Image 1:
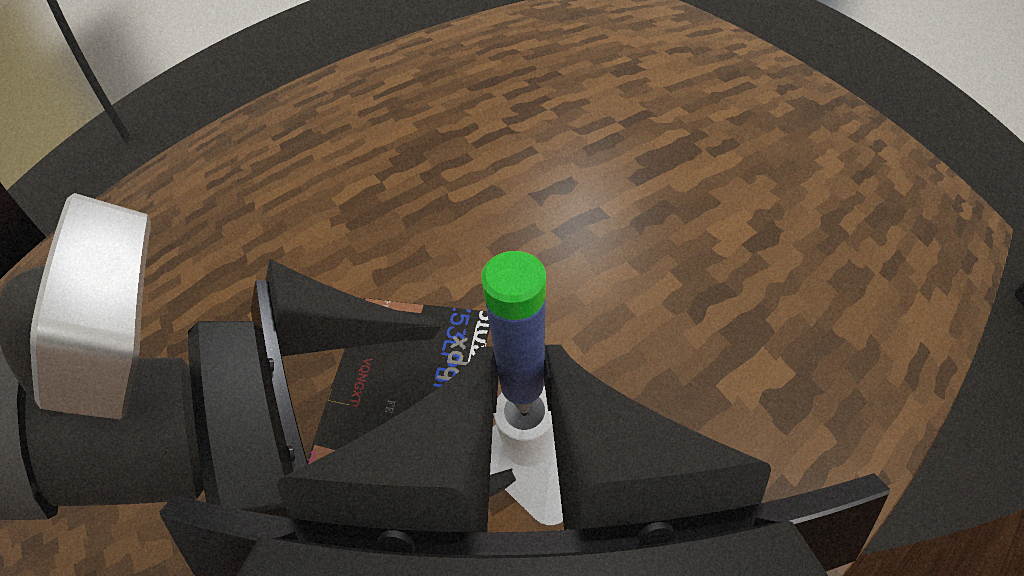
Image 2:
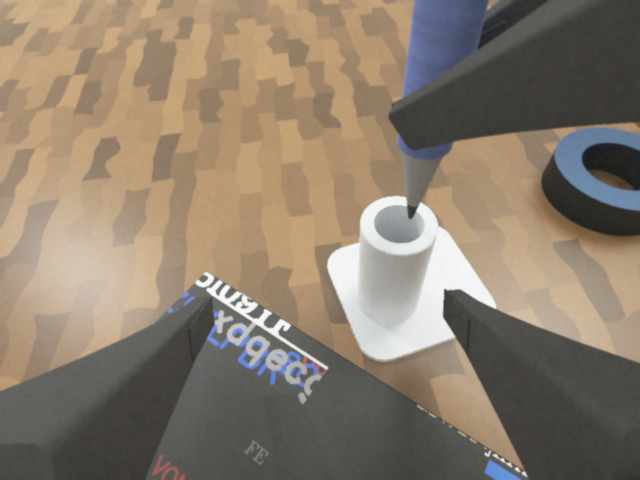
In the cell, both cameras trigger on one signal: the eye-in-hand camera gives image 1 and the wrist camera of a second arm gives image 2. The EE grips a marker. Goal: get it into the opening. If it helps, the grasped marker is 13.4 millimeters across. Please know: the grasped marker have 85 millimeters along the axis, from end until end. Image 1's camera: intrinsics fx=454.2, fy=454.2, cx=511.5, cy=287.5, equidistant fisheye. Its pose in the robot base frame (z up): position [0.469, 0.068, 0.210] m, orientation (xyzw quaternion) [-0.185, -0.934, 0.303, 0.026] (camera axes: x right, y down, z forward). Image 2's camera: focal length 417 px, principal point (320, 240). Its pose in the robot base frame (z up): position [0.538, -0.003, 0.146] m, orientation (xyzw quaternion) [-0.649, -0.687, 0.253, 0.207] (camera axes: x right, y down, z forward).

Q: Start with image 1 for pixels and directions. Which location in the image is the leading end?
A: (524, 414)
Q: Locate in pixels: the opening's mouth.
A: (524, 410)
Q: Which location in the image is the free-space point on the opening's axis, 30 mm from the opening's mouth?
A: (520, 378)
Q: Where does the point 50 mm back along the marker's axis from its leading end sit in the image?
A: (519, 352)
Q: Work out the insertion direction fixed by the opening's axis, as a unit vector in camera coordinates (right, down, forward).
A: [0.06, 0.58, 0.81]
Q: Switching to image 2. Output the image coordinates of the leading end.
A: (410, 217)
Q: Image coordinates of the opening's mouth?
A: (399, 223)
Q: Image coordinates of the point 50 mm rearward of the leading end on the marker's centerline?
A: (440, 53)
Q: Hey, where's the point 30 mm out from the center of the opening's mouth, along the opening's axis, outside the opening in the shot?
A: (411, 145)
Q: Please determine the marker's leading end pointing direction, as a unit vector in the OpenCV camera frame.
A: [0.04, 0.63, 0.78]
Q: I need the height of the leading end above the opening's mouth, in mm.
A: 4.0 mm
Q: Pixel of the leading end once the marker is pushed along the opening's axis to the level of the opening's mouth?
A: (408, 226)
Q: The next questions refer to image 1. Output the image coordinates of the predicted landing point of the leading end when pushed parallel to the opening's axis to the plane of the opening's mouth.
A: (524, 418)
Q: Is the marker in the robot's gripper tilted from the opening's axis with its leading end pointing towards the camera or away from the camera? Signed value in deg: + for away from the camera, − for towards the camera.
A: 0
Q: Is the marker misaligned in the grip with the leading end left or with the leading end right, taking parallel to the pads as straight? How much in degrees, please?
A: right, 1 degree
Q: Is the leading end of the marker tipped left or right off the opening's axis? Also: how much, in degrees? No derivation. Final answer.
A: left, 1 degree
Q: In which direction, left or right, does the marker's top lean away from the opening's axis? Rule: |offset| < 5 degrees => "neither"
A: neither
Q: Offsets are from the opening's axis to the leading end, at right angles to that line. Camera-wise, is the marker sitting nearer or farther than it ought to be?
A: nearer
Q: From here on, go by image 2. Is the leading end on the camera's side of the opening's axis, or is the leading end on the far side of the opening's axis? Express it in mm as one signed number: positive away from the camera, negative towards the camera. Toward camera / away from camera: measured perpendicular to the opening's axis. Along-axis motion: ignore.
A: -0.5
